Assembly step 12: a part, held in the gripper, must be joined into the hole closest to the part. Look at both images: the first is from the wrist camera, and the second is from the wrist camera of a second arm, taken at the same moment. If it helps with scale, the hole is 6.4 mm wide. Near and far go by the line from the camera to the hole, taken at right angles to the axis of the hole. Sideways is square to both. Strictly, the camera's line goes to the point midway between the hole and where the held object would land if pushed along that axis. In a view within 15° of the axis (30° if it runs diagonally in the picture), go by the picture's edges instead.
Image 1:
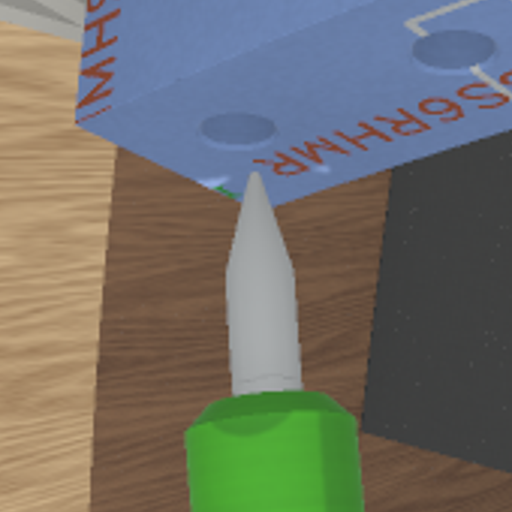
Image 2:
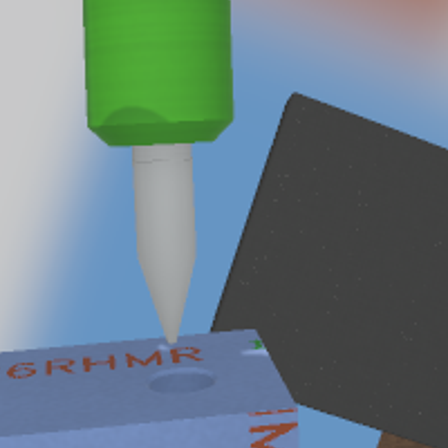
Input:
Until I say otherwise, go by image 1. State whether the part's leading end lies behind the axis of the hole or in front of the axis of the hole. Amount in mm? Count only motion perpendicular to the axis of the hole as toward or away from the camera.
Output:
1.0 mm behind
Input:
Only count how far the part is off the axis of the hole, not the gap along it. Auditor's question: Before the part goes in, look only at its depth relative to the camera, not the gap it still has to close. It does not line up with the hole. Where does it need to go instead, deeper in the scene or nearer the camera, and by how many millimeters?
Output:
Nearer the camera, 1.0 mm
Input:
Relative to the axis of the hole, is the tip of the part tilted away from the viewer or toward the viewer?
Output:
toward
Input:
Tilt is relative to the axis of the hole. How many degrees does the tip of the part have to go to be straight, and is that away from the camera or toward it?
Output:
6°, away from the camera
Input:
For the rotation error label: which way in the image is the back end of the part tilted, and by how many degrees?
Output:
Right, 4°
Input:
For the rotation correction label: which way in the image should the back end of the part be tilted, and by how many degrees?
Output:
Left, 4°
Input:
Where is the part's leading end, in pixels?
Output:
(254, 173)
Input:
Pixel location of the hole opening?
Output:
(237, 132)
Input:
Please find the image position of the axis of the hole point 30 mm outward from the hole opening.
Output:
(233, 488)
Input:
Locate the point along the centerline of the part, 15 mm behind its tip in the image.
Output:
(264, 351)
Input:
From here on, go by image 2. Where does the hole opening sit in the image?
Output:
(181, 380)
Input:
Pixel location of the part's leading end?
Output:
(172, 342)
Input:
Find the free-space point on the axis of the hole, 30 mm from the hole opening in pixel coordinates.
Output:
(162, 66)
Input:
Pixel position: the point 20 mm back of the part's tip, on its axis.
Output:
(161, 135)
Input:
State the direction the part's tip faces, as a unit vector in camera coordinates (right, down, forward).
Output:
[0.03, 0.98, 0.19]
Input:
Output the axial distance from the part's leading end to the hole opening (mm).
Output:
3.3
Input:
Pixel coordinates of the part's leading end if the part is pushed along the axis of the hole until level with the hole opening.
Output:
(174, 374)
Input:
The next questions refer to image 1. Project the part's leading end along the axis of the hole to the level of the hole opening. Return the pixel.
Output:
(255, 137)
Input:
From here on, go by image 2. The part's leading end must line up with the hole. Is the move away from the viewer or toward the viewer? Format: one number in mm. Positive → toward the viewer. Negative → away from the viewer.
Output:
1.7
